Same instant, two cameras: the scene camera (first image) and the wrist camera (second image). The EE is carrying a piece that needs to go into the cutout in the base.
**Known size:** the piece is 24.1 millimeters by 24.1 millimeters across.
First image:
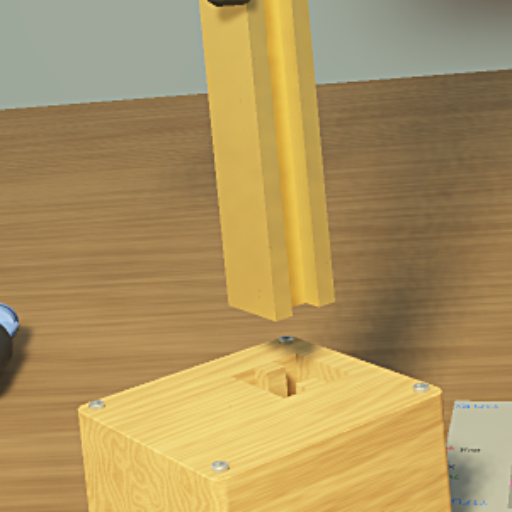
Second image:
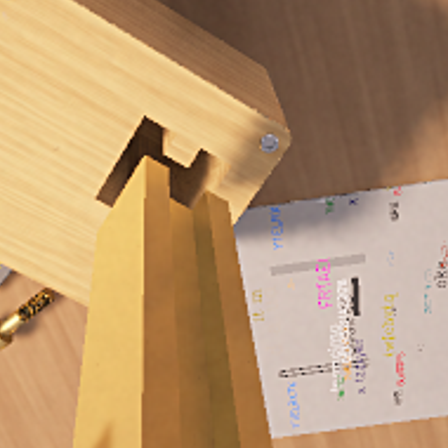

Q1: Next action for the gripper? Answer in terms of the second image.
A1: It's lined up and straight, so slide it straight in.
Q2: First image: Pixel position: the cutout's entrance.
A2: (290, 375)
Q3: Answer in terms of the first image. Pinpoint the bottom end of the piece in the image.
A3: (281, 303)
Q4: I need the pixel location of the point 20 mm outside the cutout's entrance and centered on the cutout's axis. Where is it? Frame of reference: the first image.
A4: (284, 314)
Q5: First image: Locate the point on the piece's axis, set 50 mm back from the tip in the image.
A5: (267, 150)
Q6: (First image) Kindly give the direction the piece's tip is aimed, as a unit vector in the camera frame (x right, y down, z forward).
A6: [0.10, 0.99, 0.10]
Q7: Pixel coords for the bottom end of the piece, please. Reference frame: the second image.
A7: (162, 217)
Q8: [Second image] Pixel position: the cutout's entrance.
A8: (162, 182)
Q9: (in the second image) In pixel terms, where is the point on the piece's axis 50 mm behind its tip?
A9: (165, 322)
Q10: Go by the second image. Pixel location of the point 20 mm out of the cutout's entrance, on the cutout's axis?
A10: (163, 213)
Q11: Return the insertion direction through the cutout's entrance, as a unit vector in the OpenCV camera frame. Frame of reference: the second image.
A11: [-0.01, -0.53, 0.85]
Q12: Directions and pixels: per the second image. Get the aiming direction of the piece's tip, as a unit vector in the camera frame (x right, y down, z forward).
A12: [-0.01, -0.53, 0.85]
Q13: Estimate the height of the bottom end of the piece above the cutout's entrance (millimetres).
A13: 23.7 mm
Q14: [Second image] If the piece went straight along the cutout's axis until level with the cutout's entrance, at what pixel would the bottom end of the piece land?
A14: (161, 180)
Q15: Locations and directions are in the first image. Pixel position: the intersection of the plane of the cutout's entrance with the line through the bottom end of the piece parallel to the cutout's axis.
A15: (288, 375)
